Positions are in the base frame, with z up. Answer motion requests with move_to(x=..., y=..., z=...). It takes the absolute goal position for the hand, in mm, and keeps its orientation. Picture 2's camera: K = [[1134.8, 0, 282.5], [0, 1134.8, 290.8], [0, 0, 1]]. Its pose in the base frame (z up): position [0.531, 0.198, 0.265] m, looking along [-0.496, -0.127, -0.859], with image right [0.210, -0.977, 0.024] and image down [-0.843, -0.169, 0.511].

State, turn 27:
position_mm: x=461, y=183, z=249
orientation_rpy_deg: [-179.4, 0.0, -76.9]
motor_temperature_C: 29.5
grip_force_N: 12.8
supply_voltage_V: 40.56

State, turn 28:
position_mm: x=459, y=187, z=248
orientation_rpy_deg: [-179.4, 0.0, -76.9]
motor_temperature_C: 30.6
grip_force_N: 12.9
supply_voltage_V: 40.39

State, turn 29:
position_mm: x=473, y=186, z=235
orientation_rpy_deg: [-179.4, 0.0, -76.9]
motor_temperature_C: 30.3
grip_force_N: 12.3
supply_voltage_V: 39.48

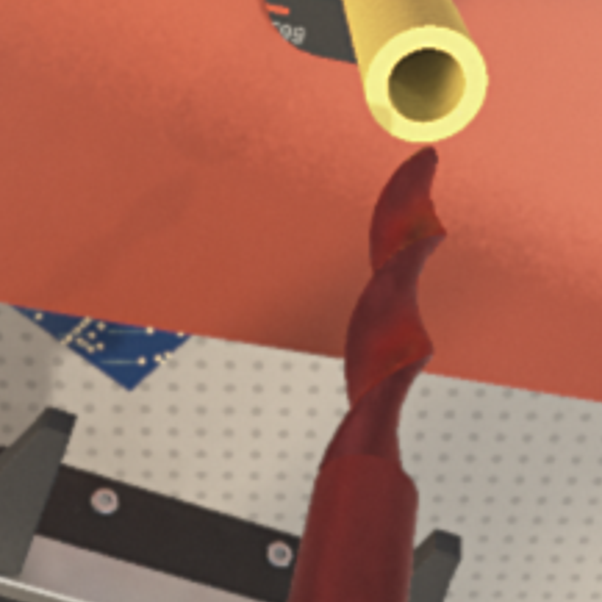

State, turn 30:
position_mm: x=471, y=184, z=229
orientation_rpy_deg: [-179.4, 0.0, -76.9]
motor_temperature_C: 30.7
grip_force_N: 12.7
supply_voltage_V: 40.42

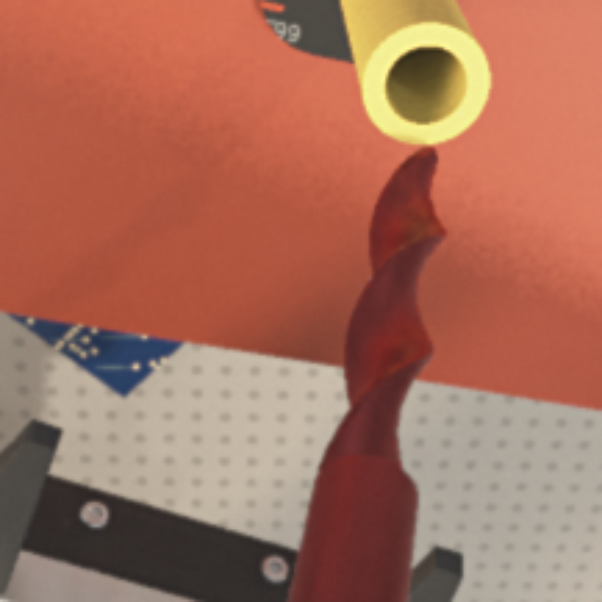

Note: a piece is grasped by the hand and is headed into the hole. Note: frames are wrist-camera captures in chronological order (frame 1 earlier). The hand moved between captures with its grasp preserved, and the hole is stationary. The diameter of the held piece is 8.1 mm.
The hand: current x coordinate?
471
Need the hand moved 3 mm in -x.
move_to(x=468, y=184, z=229)
